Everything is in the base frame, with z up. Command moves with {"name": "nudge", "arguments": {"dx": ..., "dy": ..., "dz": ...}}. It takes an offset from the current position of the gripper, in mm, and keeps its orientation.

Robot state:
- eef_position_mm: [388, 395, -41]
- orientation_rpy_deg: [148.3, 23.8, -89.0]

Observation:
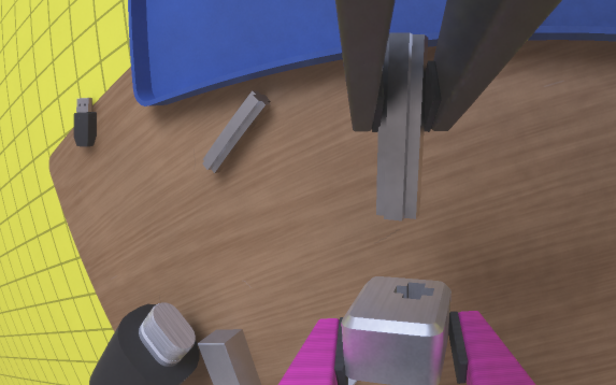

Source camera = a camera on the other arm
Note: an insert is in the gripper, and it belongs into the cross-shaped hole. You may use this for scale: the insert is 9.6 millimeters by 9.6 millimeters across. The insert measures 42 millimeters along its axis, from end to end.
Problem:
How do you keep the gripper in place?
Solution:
{"name": "nudge", "arguments": {"dx": 0, "dy": 0, "dz": 0}}
